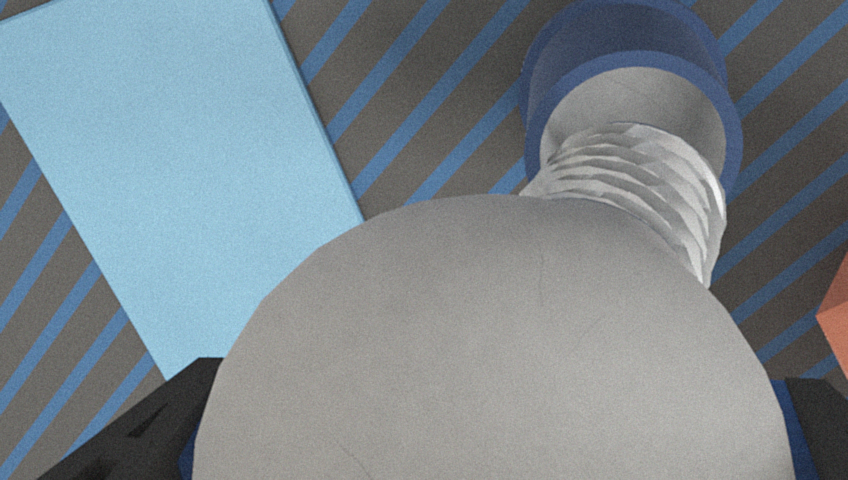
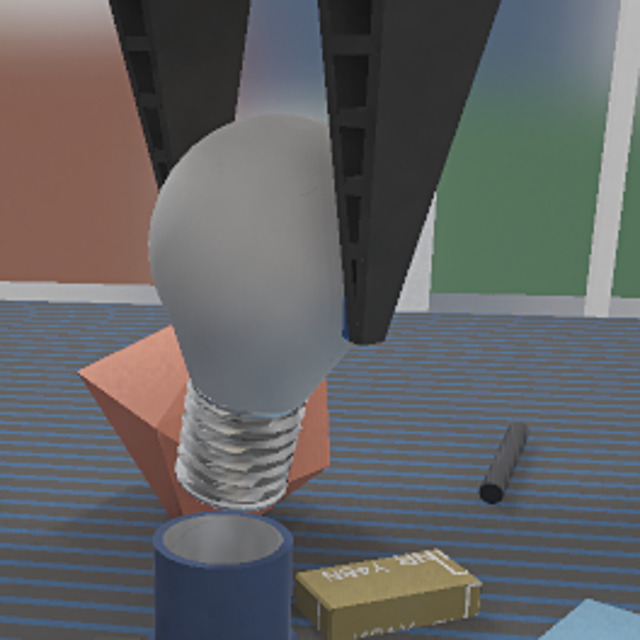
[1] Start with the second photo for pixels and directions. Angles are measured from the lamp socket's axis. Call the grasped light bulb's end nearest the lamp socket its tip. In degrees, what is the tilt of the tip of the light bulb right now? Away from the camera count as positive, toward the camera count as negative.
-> +13°

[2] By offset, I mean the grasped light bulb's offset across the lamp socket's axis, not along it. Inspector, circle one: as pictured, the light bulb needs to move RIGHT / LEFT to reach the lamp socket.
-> Left

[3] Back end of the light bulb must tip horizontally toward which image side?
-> Left
